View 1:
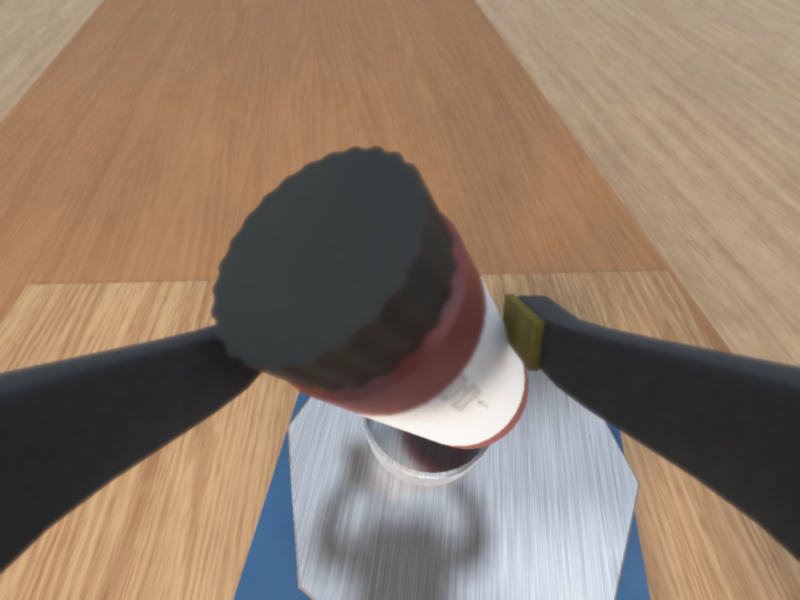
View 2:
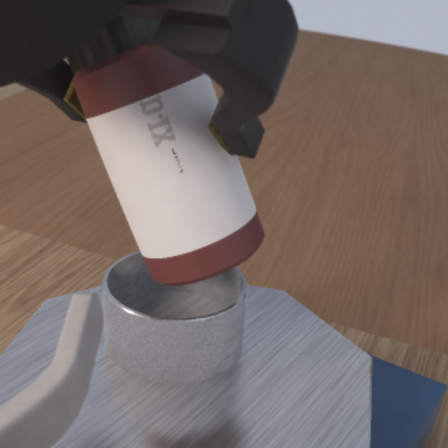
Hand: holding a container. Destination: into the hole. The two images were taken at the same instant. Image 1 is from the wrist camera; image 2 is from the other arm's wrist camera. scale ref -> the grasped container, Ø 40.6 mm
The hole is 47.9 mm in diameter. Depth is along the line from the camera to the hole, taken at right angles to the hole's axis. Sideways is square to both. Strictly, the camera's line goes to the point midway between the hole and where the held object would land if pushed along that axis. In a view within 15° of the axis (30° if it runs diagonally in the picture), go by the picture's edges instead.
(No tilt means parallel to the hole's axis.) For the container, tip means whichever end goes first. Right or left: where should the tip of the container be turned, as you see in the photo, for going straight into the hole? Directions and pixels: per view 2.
left
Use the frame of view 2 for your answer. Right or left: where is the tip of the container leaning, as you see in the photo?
right
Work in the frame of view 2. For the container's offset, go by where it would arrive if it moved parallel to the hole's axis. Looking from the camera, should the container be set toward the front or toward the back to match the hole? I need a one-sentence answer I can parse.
It should be set toward the back.
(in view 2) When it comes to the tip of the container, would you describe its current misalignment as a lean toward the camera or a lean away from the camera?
Toward
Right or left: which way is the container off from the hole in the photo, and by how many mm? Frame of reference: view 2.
Right, 11.4 mm
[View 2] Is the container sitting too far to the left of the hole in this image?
No
